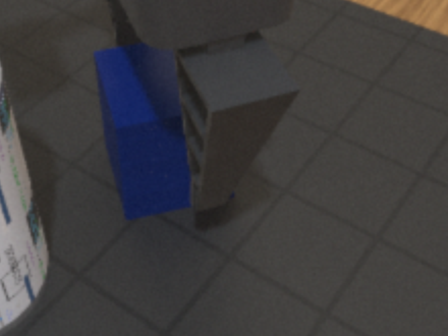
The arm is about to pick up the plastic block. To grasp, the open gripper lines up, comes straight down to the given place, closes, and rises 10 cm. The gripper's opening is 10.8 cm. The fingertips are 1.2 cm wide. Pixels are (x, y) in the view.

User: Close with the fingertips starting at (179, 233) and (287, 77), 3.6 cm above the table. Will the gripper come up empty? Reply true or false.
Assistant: true
